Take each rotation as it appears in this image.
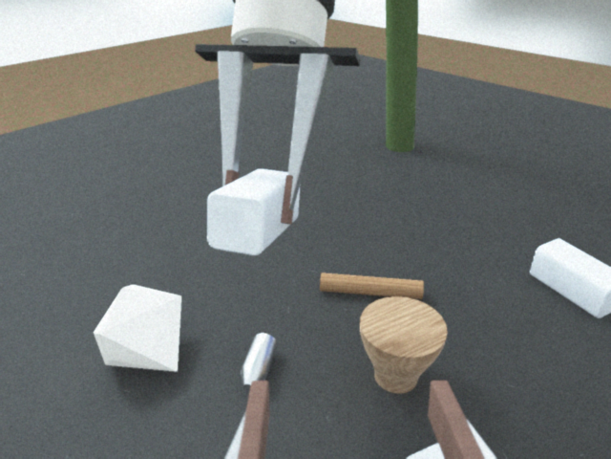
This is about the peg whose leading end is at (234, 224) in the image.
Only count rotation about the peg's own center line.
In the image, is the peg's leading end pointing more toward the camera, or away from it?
Toward

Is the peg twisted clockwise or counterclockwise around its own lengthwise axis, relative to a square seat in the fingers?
Clockwise
